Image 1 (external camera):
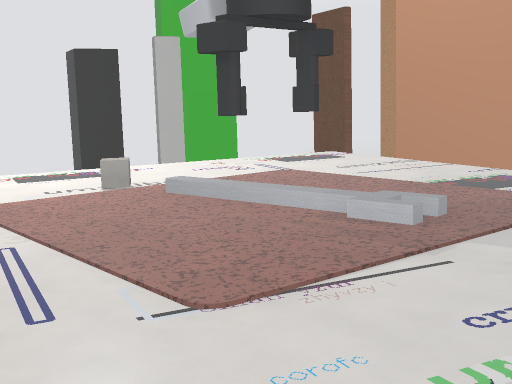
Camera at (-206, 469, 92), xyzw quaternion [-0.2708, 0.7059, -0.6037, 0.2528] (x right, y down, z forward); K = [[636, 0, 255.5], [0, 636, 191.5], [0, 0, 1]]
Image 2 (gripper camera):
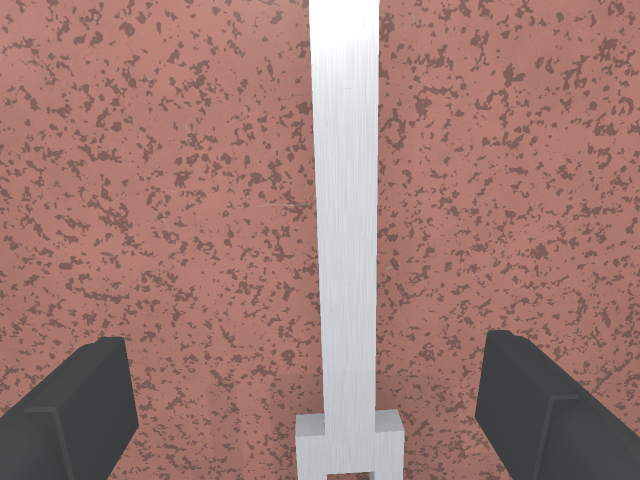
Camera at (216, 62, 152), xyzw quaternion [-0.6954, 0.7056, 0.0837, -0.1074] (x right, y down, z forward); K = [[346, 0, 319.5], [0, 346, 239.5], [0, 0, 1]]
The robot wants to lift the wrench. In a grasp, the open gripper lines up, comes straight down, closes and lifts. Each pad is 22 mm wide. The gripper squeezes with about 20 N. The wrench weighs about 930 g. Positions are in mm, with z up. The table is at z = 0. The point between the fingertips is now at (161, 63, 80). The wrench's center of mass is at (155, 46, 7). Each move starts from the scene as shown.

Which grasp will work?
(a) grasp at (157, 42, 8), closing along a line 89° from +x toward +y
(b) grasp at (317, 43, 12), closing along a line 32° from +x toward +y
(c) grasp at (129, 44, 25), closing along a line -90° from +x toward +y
(a)

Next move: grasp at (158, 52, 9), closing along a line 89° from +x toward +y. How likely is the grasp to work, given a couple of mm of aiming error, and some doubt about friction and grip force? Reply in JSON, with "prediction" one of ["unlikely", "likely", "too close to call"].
{"prediction": "likely"}

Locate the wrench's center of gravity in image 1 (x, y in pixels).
(291, 195)

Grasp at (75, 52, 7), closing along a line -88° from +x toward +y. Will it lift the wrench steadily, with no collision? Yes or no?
No

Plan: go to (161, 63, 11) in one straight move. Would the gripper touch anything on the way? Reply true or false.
false
